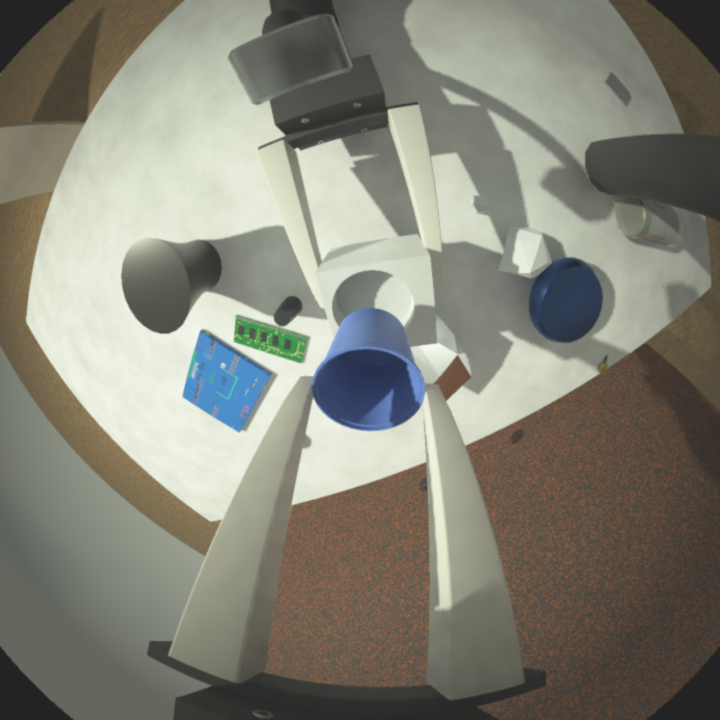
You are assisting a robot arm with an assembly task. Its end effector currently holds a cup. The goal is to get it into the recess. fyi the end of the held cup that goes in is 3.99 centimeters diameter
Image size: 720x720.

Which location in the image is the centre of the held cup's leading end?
(371, 339)
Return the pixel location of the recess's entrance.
(372, 309)
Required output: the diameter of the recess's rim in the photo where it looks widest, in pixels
82 px
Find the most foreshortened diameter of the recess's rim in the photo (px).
73 px
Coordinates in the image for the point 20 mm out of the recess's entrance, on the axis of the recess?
(371, 325)
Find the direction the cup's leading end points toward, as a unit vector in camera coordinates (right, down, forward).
[0.06, -0.59, 0.81]
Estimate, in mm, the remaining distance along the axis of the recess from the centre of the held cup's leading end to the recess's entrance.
21.2 mm
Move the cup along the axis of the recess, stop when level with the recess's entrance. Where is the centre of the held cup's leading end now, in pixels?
(372, 321)
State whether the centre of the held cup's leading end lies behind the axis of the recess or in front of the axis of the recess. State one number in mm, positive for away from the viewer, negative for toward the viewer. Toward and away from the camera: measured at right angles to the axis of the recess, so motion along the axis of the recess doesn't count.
8.8
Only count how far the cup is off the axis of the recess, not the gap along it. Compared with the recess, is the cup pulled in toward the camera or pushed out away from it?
Pushed out
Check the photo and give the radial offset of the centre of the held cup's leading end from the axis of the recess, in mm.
8.8 mm
